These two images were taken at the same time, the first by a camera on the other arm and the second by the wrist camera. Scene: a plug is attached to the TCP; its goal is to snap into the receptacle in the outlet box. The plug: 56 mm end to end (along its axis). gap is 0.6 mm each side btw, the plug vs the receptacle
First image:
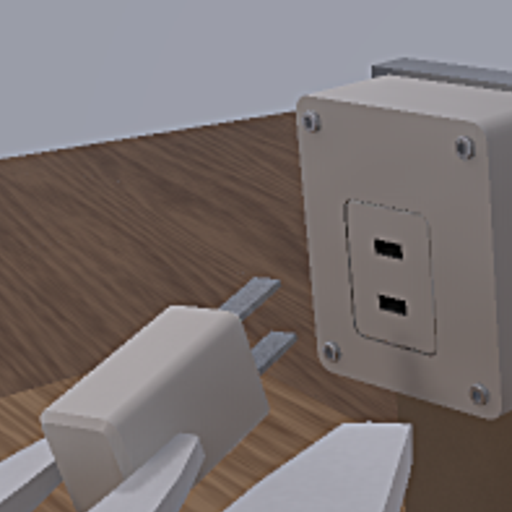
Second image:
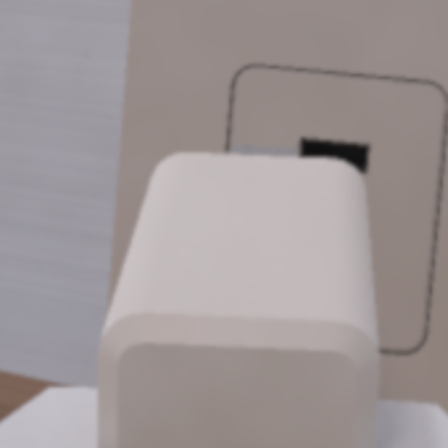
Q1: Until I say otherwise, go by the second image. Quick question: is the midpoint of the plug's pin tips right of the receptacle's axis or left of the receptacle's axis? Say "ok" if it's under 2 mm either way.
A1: ok

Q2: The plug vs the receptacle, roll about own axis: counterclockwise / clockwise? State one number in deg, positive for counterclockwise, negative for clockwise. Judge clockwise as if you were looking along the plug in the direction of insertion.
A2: 1

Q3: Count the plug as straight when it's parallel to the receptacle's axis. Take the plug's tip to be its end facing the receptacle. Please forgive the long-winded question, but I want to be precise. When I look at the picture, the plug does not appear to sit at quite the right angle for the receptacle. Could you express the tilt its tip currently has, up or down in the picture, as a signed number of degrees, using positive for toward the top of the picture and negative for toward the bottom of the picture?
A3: +14°

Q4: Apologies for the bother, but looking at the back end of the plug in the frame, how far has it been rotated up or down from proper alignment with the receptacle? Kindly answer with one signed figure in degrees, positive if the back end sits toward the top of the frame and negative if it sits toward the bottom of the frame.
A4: -14°

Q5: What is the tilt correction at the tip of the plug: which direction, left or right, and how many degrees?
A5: Right, 10°

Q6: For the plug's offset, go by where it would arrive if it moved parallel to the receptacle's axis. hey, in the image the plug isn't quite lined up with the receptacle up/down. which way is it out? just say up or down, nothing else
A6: up

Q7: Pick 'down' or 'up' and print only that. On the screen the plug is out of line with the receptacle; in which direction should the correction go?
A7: down
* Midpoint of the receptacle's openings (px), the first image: (390, 277)
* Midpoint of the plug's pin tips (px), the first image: (277, 307)
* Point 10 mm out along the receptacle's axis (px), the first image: (356, 290)
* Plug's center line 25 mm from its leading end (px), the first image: (201, 377)
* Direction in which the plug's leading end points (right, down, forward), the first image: [0.41, -0.49, 0.76]
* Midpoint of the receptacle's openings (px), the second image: (328, 210)
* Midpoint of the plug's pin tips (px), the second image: (262, 214)
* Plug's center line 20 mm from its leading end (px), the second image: (254, 290)
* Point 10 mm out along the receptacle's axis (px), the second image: (313, 218)
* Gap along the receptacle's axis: 30 mm
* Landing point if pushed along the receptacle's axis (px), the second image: (317, 191)
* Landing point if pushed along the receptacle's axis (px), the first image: (384, 267)

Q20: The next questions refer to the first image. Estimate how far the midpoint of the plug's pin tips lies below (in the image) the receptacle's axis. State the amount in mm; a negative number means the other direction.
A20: -2

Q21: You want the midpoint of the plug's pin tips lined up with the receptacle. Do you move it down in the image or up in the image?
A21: Down
